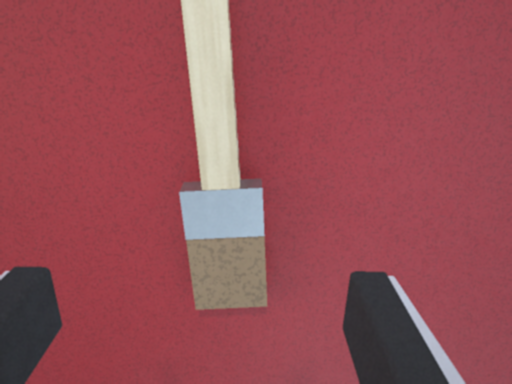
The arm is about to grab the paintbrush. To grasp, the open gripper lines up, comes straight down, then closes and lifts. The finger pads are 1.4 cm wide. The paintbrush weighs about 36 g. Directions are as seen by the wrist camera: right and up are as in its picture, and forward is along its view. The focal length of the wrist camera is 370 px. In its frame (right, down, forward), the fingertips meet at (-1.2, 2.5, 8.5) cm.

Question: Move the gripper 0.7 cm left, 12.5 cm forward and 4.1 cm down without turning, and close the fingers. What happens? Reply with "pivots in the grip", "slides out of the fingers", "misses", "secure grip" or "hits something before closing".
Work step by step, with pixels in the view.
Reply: Open fingertips: (163, 307) and (279, 308)
Their height above the table: 0.8 cm
Way in: clear.
The fingers overlap it by 0.4 cm from their tips.
Width at the pads: 3.9 cm
Once gripped, the pads press on it head-on.
Weight: about 36 g
Center of mass: (222, 192), 6.6 cm horizontally from the middle of where it's gripped
The pads can hold that.
Answer: secure grip
